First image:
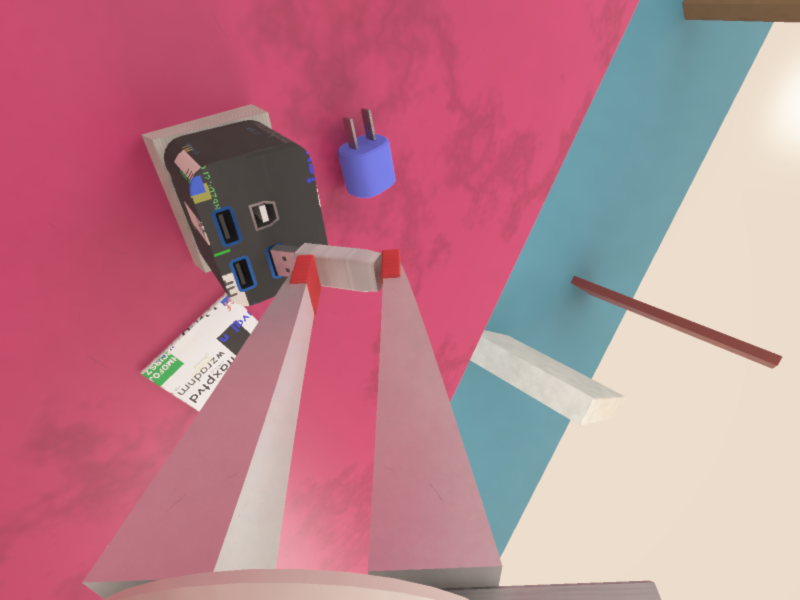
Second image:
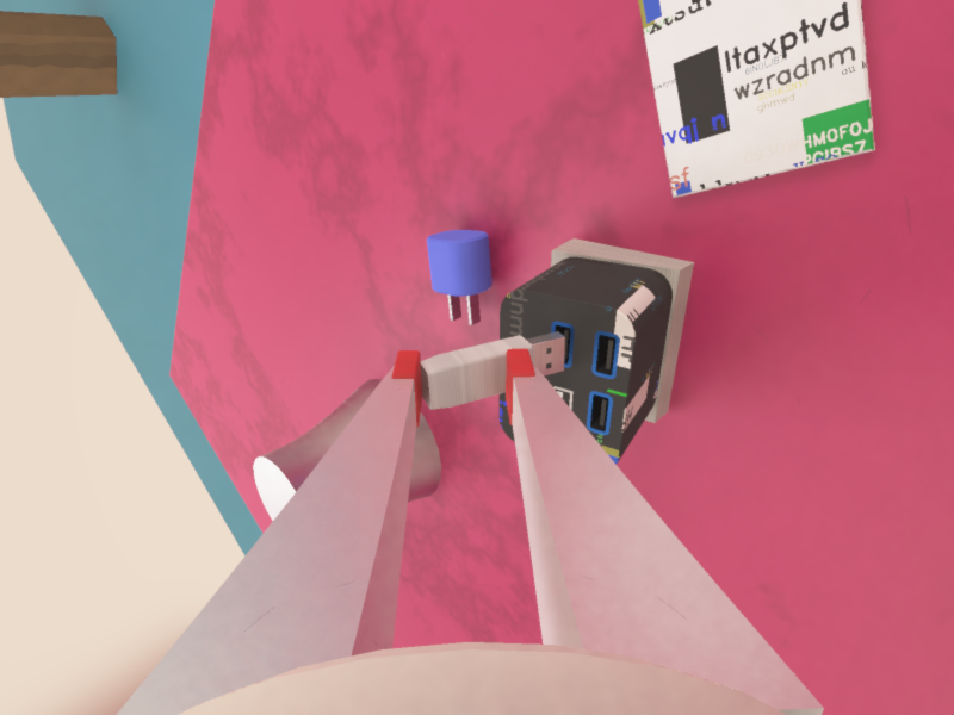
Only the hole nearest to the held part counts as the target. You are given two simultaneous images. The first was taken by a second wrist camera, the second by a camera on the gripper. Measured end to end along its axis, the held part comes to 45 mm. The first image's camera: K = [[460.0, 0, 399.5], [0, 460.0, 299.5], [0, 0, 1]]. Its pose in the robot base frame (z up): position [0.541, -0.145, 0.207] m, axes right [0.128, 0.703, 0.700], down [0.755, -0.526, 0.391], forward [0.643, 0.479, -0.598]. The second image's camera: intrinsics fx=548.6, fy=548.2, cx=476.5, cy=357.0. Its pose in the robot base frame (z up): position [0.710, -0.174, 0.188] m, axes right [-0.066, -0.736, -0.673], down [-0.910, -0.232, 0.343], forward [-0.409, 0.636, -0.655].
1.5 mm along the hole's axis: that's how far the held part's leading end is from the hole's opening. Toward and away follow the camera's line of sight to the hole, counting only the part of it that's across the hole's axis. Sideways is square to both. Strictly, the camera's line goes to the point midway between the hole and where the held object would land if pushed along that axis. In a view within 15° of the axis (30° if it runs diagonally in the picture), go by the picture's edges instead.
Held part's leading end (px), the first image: (277, 260)
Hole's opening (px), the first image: (277, 261)
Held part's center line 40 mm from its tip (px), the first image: (367, 271)
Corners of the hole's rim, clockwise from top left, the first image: (267, 249), (280, 245), (287, 271), (275, 276)
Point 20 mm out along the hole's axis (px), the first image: (298, 283)
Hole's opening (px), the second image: (561, 344)
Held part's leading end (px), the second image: (561, 351)
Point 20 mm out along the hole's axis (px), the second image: (532, 370)
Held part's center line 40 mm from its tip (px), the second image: (440, 381)
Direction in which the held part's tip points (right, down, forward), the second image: [0.92, -0.22, 0.33]
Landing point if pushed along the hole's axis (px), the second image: (563, 349)
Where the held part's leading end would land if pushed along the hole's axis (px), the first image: (275, 258)
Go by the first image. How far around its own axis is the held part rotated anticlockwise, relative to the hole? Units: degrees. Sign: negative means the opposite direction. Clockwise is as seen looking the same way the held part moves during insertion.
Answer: 0
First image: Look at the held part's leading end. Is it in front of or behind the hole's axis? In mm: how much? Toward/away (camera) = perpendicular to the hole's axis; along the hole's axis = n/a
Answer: In front, 1.6 mm
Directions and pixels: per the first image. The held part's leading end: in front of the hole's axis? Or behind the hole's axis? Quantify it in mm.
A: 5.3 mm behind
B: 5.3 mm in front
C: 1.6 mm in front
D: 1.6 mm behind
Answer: C
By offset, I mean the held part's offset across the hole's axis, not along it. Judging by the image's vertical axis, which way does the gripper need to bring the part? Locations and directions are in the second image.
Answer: Up
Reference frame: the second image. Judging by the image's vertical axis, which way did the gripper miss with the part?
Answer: Down
